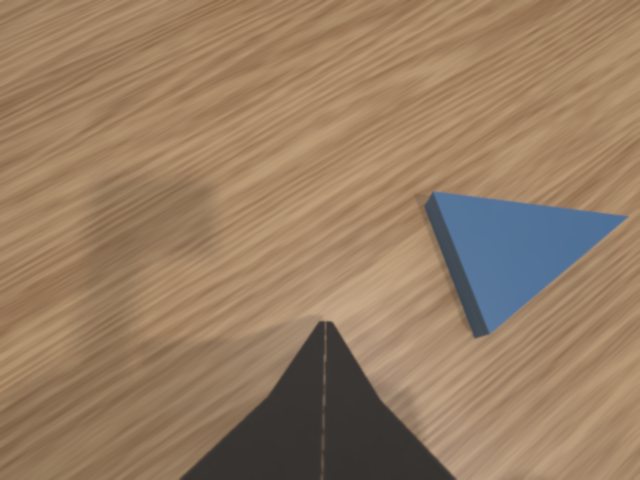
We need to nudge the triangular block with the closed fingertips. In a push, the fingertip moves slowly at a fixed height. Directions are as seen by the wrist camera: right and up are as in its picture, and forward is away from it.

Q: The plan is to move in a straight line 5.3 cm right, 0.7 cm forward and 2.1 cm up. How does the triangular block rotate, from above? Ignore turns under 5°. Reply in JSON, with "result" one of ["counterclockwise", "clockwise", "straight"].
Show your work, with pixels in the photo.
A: The push goes from [325, 326] to [476, 262].
In the photo, it goes mostly right.
The center of mass is at [508, 249].
The push's line passes through the center of mass.
Pushing right, through the center of mass, slides it with almost no turn.
Answer: {"result": "straight"}
